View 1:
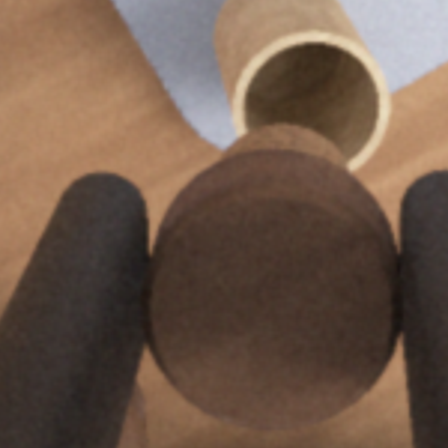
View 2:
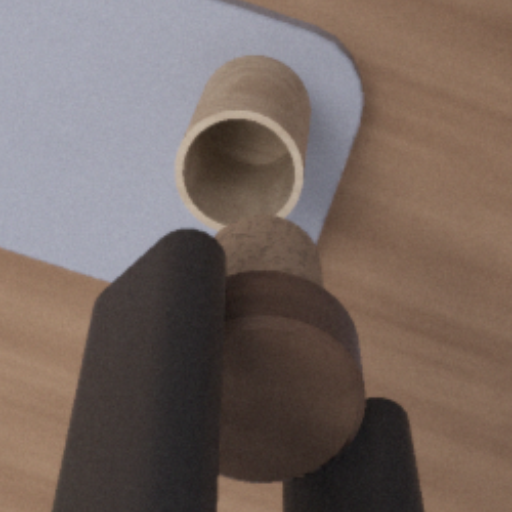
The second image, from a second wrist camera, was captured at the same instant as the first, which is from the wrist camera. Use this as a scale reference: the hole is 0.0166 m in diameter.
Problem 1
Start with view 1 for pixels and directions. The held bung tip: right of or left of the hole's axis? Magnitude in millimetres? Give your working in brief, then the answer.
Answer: Tip at [281, 194], hole at [311, 108]
Gap along the axis ≈ 26.0 mm
Pushed straight in, it lands at [258, 119]
Its miss has a component of 53.5 px left
Scale that way ≈ 8.36 px/mm
Offset = 53.5 / 8.36 = 6.4 mm
Final answer: 6.4 mm left

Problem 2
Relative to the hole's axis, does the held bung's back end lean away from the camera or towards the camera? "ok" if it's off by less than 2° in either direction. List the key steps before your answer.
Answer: Tip at [281, 194]
30 mm back along its center line: [271, 305]
If it were straight, that would be at [319, 314]
The difference has a component of 23.3 px towards the camera
At about 10.69 px/mm, that's 23.3 / 10.69 = 2.2 mm
Its back end leans asin(2.2 / 30) = 4° that way, so its tip points away from the camera
Final answer: Towards

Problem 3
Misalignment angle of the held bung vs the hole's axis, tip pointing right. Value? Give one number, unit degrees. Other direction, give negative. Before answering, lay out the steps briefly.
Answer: Tip at [281, 194]
30 mm back along its center line: [271, 305]
If it were straight, that would be at [319, 314]
The difference has a component of 41.2 px left
At about 11.59 px/mm, that's 41.2 / 11.59 = 3.6 mm
Its back end leans asin(3.6 / 30) = 7° that way, so its tip points right
Final answer: 7
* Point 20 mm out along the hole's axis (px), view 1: [334, 163]
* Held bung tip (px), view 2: [261, 267]
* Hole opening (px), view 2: [238, 174]
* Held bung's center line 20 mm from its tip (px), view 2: [262, 351]
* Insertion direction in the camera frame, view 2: [0.07, -0.48, 0.87]
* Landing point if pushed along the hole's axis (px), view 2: [273, 200]

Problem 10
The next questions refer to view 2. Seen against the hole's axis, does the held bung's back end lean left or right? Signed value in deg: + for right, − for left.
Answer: 5

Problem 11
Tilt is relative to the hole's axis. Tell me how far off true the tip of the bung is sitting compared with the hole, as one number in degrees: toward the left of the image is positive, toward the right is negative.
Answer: 5°
